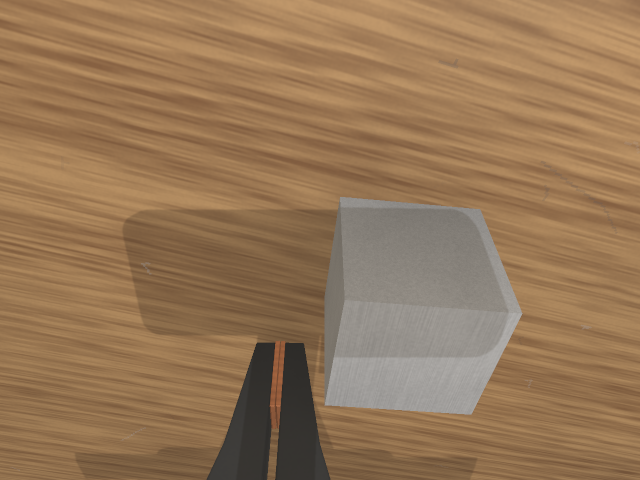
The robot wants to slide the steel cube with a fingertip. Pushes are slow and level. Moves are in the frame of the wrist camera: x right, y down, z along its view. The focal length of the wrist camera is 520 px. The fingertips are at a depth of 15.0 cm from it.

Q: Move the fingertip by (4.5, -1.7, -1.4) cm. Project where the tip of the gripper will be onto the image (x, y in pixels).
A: (448, 297)

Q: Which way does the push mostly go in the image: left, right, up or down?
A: right

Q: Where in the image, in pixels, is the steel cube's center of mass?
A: (404, 304)

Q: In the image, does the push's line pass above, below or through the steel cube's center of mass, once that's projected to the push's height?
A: Below it

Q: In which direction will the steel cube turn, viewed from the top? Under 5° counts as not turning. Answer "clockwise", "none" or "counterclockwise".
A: counterclockwise

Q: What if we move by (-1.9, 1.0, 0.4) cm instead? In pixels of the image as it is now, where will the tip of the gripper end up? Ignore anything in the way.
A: (217, 384)
